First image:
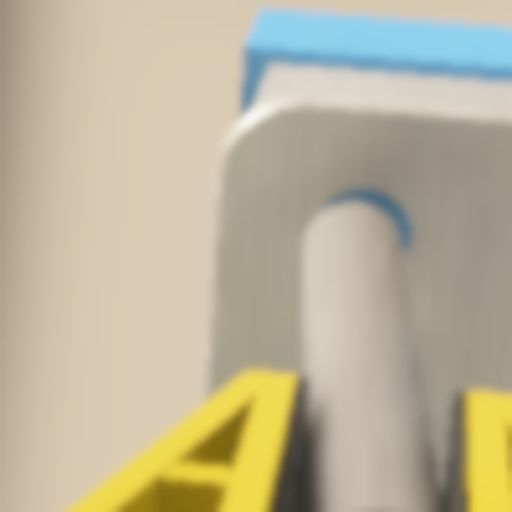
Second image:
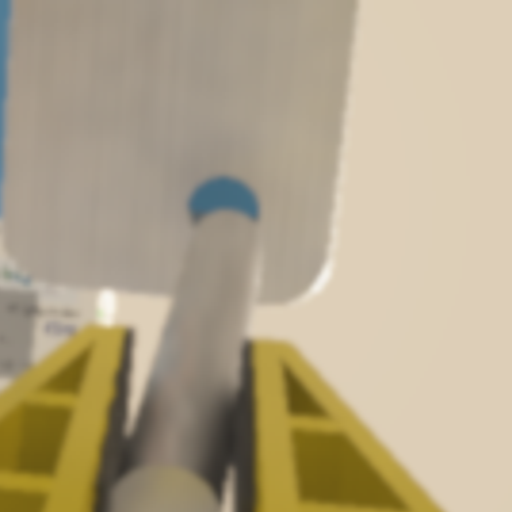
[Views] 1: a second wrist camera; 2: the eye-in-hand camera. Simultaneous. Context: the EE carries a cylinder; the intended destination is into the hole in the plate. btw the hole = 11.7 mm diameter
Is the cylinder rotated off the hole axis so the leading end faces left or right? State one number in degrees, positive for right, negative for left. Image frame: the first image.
-3
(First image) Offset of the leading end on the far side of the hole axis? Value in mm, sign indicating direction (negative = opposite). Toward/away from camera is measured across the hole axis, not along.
-1.6
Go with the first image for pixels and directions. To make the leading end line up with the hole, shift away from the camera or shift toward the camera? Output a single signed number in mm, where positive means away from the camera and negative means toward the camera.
1.6
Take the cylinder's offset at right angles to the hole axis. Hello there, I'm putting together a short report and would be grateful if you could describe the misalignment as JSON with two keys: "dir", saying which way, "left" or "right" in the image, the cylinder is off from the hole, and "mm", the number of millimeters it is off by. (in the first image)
{"dir": "left", "mm": 1.0}
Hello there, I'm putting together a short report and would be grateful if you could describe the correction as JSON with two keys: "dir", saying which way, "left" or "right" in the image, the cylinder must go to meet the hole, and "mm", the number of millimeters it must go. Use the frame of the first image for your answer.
{"dir": "right", "mm": 1.0}
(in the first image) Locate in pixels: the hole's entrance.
[363, 236]
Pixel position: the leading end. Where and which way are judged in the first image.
[352, 250]
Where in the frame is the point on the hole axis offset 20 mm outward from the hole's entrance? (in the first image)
[358, 284]
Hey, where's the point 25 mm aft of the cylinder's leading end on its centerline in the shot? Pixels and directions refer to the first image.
[357, 318]
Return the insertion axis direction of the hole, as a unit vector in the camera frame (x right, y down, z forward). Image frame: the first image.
[0.07, -0.25, 0.97]
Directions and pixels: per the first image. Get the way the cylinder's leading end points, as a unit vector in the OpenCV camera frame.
[0.03, -0.25, 0.97]
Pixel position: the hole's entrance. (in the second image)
[223, 211]
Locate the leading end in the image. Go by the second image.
[227, 245]
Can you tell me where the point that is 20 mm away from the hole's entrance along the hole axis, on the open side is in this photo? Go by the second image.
[219, 251]
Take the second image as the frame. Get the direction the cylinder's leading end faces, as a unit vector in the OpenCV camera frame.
[0.15, -0.27, 0.95]
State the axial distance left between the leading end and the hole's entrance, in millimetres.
12.2
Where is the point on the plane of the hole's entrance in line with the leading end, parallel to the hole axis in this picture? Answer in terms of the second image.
[228, 221]
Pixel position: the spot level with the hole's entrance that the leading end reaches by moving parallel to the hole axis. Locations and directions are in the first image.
[355, 222]
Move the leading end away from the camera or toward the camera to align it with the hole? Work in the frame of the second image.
toward
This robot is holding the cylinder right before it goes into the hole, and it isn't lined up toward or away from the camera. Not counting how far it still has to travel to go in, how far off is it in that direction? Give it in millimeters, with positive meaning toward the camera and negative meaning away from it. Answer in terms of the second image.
-1.6 mm
